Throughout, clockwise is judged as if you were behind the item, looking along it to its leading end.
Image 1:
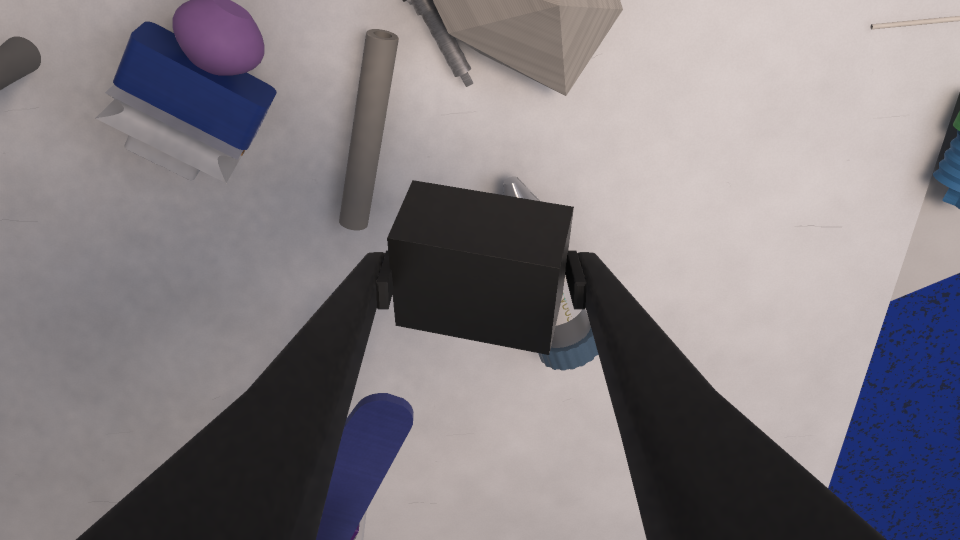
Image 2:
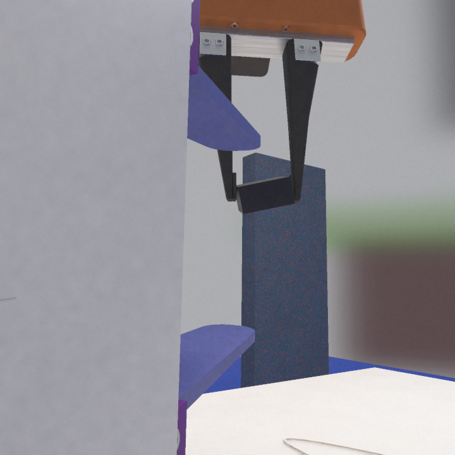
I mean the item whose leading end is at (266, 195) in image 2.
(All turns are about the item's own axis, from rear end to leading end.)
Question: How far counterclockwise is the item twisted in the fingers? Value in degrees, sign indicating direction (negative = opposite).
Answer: -13

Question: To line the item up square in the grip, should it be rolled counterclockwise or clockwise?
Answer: Counterclockwise
